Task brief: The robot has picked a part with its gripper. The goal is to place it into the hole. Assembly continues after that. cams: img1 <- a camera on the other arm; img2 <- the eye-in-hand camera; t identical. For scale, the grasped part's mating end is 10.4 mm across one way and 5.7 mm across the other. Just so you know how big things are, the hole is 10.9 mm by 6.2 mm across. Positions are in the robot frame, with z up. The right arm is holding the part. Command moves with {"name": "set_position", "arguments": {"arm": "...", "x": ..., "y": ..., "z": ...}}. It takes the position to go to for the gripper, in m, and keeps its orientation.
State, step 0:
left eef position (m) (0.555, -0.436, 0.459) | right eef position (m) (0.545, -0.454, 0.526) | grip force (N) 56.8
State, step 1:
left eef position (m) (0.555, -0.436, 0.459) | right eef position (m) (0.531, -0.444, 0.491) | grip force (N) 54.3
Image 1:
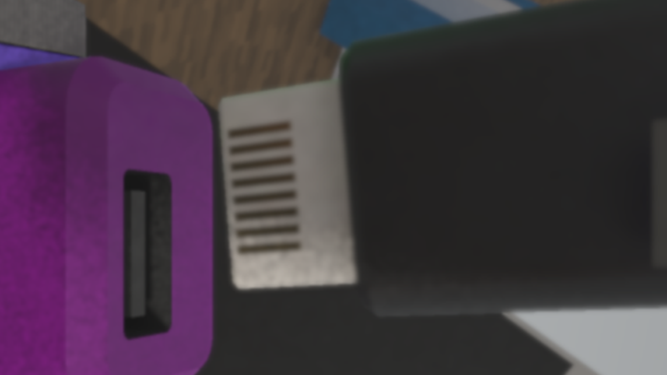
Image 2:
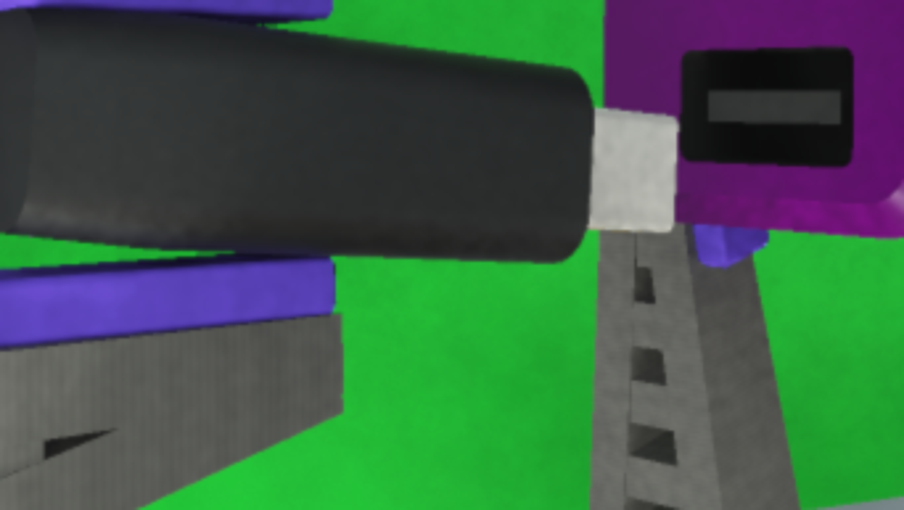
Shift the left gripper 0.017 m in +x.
{"name": "set_position", "arguments": {"arm": "left", "x": 0.572, "y": -0.436, "z": 0.459}}
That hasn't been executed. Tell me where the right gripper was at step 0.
(0.545, -0.454, 0.526)
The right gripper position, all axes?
(0.531, -0.444, 0.491)
